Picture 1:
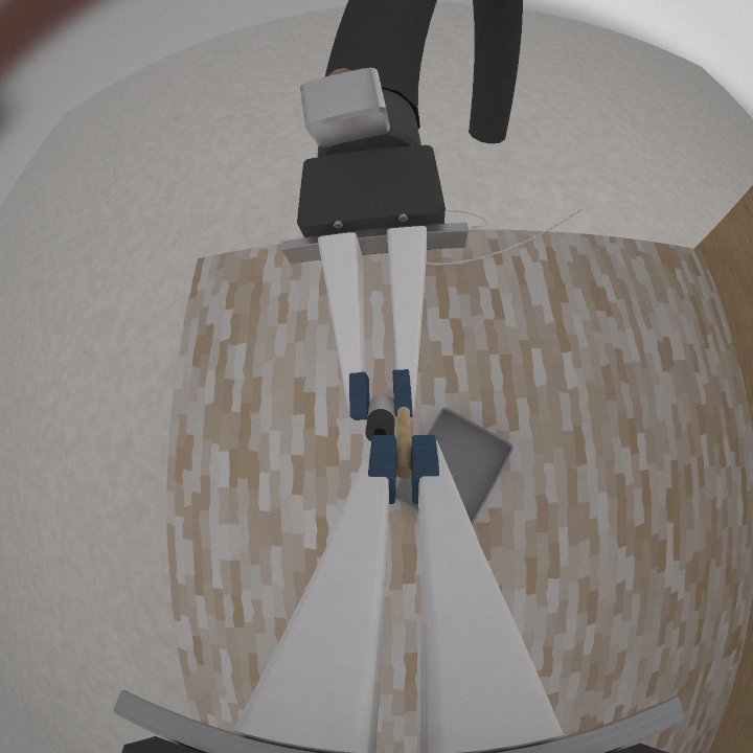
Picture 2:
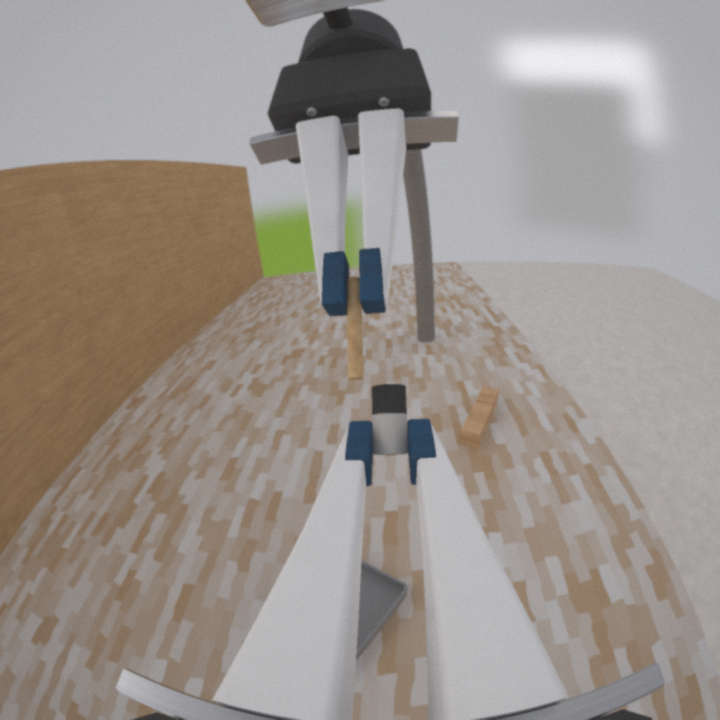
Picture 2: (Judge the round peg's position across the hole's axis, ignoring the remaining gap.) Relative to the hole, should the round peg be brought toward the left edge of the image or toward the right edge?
It should be brought toward the right edge.

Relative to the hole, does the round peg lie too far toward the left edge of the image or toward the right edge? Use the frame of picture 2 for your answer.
It lies too far toward the left edge.

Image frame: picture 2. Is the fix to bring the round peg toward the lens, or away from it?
Away from the lens, 10 mm.
